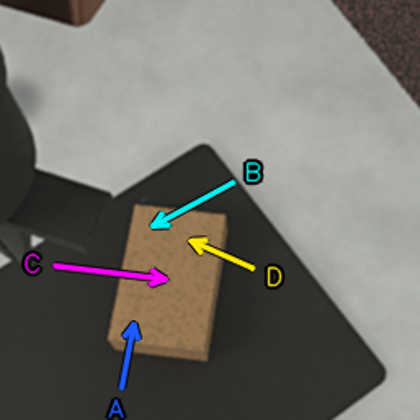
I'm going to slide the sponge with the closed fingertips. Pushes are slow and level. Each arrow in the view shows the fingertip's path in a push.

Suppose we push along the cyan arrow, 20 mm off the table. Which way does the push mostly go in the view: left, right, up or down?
left

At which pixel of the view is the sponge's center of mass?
[170, 282]

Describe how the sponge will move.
It slides, and turns counterclockwise by about 15° (seen from above).
